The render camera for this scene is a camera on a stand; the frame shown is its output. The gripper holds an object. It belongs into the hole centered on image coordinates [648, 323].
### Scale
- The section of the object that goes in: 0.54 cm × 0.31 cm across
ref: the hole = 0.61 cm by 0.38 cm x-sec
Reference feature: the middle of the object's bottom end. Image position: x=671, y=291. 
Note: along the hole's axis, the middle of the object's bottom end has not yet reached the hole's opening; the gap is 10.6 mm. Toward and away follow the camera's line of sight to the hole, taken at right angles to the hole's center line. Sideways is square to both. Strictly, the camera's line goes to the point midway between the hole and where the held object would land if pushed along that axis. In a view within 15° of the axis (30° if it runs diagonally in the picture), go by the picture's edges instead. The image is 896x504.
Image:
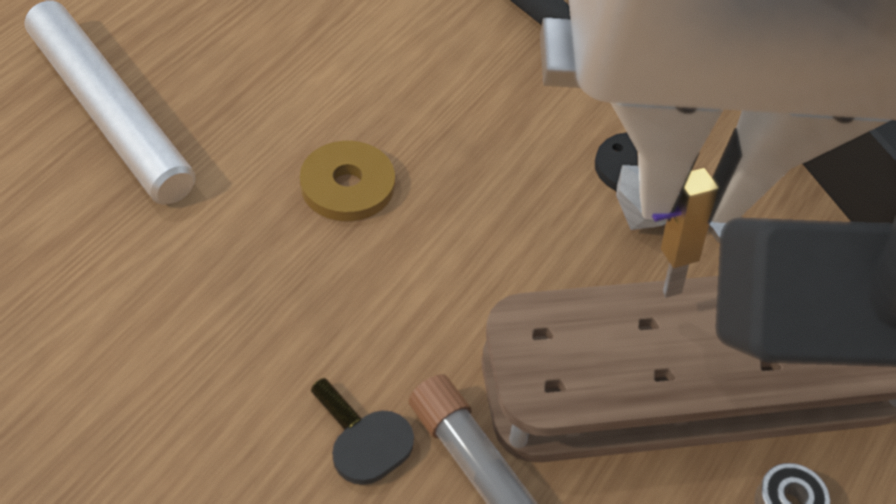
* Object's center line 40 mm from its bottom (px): x=695, y=190
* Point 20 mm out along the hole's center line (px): x=663, y=282
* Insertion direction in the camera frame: [-0.06, 0.61, 0.79]
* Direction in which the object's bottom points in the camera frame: [0.00, 0.67, 0.75]
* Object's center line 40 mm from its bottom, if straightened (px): x=706, y=199
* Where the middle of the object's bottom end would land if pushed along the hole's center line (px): x=663, y=313
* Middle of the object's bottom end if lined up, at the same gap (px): x=656, y=302
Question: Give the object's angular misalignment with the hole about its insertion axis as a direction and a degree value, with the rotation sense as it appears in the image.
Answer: anticlockwise 10.7 deg
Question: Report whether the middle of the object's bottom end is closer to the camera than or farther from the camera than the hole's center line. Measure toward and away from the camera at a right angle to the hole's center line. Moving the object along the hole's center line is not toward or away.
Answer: Farther
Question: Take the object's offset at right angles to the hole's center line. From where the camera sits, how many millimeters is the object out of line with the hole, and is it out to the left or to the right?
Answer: 3 mm, to the right
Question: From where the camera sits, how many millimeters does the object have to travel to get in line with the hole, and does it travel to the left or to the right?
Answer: 3 mm, to the left
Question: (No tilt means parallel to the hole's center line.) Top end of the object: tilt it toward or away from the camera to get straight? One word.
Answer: toward
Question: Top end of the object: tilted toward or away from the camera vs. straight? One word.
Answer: away
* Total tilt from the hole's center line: 5.4°
